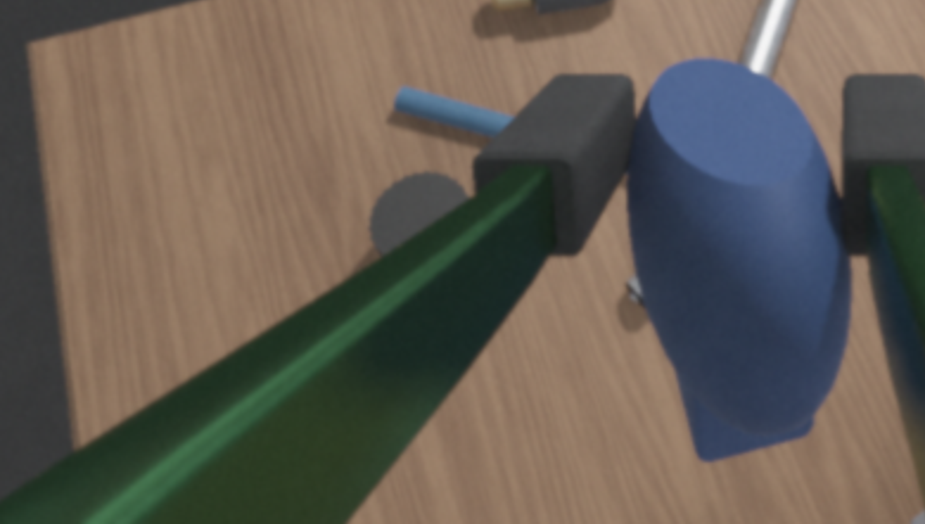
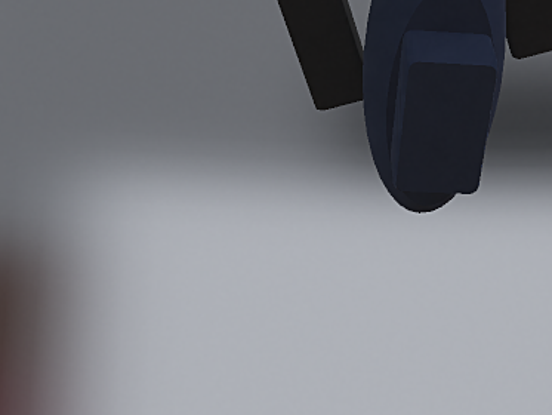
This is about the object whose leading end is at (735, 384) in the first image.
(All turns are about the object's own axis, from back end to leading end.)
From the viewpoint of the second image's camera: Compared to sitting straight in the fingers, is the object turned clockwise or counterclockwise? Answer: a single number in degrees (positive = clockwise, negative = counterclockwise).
20
